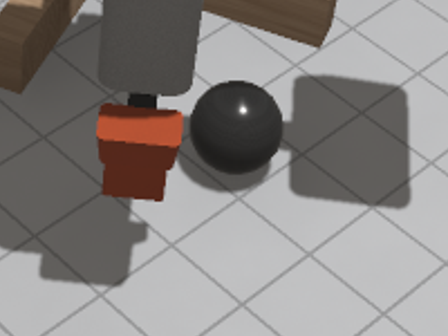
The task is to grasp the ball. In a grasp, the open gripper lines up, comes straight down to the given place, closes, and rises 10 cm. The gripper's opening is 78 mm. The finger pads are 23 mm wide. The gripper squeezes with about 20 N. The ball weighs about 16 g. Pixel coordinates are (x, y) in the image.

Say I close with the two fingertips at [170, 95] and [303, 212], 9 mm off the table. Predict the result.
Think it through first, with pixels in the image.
Way in: clear.
The fingers overlap it by 28 mm from their tips.
Width at the pads: 36 mm
Once gripped, the pads press on it head-on.
Weight: about 16 g
Center of mass: [236, 127], 3 mm horizontally from the middle of where it's gripped
The pads can hold that.
Answer: It's held firmly, and lifts cleanly.
